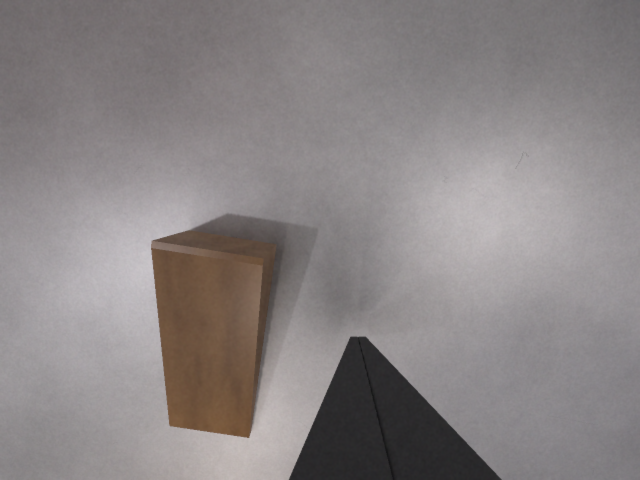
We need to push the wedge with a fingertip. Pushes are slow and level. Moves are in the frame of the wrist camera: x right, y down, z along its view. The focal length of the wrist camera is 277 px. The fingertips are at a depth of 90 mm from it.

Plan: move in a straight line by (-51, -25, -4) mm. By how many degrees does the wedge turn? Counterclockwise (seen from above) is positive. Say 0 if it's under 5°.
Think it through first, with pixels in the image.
The push goes from (357, 345) to (197, 271).
In the image, it goes mostly left.
The center of mass is at (216, 322). Projected to the push's height, it's at (214, 326).
The push's line passes above the center of mass.
Pushing left, above the center of mass, turns it counterclockwise.
Answer: 34

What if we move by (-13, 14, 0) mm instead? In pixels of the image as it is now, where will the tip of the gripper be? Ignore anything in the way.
(316, 387)

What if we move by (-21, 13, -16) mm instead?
(286, 416)

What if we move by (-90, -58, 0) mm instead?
(81, 167)

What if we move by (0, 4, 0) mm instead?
(357, 357)

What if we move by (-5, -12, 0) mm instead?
(342, 309)
